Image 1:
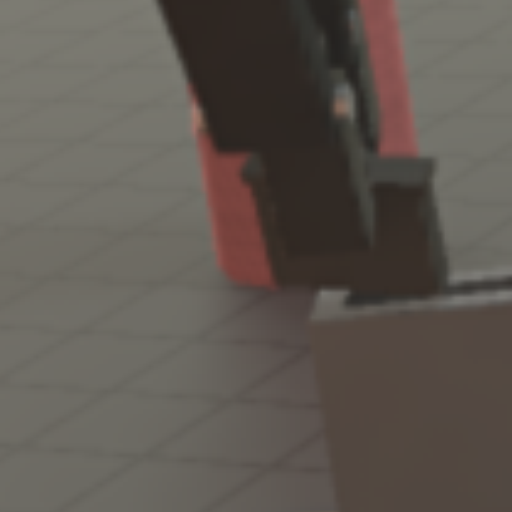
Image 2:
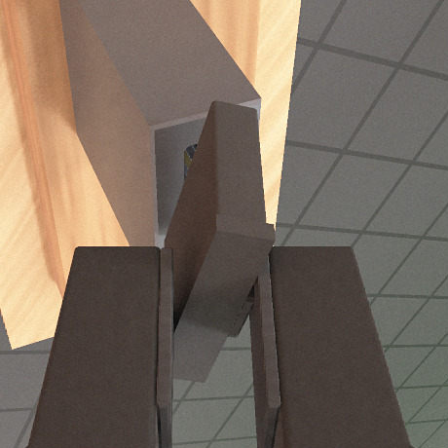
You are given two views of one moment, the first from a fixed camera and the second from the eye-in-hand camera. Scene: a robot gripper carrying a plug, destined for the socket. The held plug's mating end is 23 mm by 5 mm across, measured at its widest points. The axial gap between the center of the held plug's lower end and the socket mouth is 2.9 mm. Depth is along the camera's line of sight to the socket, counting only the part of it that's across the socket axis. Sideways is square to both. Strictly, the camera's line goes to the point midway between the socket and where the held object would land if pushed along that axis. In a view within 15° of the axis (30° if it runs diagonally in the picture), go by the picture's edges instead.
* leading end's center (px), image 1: [362, 281]
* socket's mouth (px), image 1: [433, 291]
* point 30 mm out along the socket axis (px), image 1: [399, 73]
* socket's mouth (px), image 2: [205, 214]
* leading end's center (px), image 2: [206, 180]
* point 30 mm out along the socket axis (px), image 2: [315, 404]
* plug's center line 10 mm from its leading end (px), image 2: [208, 244]
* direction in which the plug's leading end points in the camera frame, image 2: [0.00, -0.77, 0.64]
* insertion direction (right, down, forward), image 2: [-0.37, -0.71, 0.60]
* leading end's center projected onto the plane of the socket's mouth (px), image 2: [197, 164]
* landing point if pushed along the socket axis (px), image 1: [365, 302]
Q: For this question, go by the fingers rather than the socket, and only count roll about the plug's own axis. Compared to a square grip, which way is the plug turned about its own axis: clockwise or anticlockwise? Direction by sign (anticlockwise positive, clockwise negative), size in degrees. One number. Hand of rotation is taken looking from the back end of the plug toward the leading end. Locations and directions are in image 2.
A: -14
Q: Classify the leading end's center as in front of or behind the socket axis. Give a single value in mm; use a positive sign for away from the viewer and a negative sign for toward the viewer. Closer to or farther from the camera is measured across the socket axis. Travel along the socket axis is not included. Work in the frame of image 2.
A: -8.6
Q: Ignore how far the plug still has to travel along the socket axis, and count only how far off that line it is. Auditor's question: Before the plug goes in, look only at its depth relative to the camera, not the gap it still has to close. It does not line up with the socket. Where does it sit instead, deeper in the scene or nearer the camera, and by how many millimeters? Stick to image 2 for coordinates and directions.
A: Nearer the camera, 8.6 mm
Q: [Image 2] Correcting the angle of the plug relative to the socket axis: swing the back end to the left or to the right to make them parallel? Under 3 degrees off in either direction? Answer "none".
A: right
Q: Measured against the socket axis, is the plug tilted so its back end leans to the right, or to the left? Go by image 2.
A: left
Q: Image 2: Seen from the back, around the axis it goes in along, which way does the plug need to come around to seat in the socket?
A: Counterclockwise
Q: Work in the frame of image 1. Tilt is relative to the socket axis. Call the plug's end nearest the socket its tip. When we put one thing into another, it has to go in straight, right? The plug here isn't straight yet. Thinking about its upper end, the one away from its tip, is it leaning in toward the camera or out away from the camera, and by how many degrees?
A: In toward the camera, 21 degrees.
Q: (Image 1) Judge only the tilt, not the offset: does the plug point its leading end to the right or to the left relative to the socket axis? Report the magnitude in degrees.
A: 2 degrees right
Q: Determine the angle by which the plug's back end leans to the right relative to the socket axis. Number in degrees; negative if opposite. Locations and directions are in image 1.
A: -2
